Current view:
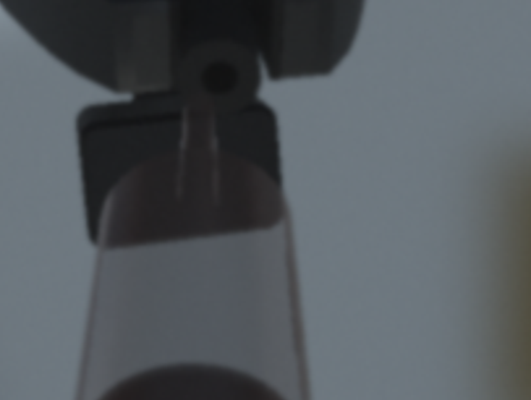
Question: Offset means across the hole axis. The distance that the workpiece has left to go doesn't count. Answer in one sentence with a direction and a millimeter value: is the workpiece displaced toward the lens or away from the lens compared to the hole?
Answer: It is displaced 1.8 mm toward the lens.
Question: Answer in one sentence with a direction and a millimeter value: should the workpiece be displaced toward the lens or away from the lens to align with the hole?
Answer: It should be displaced 1.8 mm away from the lens.
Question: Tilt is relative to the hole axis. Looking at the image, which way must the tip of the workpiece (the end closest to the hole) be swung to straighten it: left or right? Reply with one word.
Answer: left
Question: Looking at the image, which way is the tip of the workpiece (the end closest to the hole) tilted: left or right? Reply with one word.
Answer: right
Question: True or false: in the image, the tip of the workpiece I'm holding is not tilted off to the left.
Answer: True
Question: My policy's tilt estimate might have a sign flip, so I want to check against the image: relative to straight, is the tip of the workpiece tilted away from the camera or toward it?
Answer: The tip is tilted toward the camera.
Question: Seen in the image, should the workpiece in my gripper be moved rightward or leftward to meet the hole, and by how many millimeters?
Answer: Rightward, 2.6 mm
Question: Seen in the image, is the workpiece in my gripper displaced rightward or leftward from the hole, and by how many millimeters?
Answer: Leftward, 2.6 mm
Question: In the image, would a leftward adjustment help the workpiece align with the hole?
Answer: No
